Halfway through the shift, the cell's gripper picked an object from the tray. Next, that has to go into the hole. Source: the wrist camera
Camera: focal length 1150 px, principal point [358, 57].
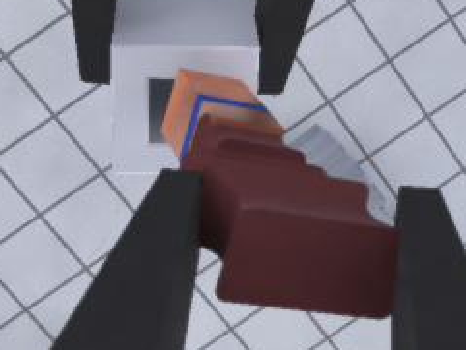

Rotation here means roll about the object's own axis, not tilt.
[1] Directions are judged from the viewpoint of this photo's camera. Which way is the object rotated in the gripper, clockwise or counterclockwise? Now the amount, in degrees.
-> clockwise, 13°
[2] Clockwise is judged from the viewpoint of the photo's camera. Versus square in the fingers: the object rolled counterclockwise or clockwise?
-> clockwise
